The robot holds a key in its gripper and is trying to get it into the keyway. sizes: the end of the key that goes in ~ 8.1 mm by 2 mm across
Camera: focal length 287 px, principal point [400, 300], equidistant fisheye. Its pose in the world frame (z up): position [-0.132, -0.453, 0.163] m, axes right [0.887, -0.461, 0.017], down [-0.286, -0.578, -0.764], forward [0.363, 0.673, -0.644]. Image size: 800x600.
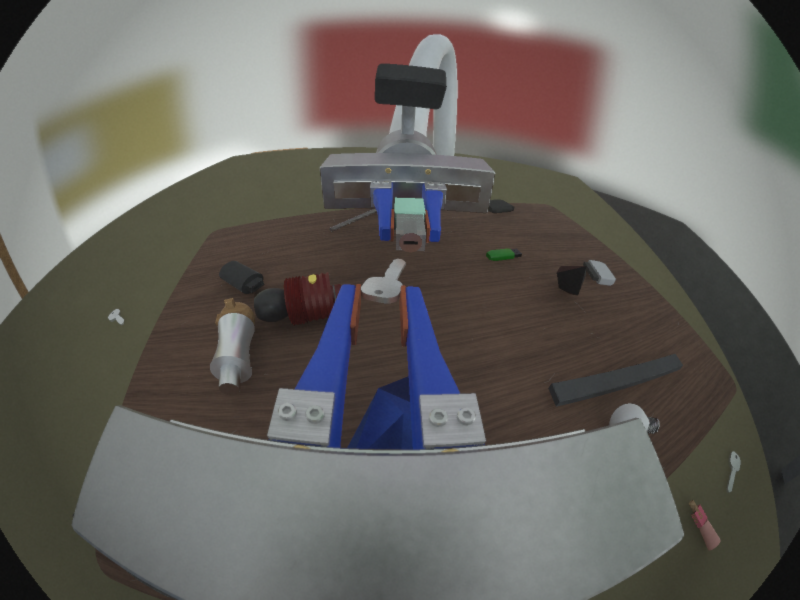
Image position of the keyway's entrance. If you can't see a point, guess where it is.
[410, 242]

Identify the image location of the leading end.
[399, 260]

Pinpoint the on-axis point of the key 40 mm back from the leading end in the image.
[378, 294]

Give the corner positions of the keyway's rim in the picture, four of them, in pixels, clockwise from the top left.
[403, 240], [417, 241], [417, 244], [403, 244]

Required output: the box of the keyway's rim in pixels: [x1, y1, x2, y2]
[403, 240, 417, 244]

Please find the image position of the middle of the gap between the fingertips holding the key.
[380, 293]

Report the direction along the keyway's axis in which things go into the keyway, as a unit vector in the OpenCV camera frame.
[0.00, -0.69, 0.72]

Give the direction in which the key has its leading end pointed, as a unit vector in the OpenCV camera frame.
[0.24, -0.50, 0.83]

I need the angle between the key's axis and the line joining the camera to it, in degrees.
27°

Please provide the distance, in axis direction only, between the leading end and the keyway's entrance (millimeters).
15.0 mm

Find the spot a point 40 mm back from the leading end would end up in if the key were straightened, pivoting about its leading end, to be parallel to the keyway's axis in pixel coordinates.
[399, 310]

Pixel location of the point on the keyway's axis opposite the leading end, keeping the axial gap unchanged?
[411, 256]

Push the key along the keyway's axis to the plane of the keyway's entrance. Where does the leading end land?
[399, 246]

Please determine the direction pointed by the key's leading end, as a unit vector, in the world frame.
[0.66, 0.74, -0.15]

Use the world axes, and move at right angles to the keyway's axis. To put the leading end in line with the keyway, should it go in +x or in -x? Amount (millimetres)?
+x, 5.7 mm

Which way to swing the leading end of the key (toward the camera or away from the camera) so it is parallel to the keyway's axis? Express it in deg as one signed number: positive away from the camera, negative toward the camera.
-13

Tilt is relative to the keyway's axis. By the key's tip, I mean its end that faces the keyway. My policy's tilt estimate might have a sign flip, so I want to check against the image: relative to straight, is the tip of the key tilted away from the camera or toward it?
The tip is tilted away from the camera.

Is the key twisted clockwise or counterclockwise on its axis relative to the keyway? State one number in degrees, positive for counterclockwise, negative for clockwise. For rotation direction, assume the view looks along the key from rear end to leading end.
-1

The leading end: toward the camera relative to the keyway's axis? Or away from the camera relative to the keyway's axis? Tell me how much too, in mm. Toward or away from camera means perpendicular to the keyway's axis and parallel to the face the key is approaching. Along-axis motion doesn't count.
Away, 2.4 mm

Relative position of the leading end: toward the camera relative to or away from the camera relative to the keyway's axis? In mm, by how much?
Away, 2.4 mm

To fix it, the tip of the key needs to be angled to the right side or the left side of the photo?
It needs to be angled to the left side.

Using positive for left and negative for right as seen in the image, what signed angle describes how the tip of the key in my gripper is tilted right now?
-13°

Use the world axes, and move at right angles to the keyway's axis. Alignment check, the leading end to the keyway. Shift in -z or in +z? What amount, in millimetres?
+z, 2.7 mm
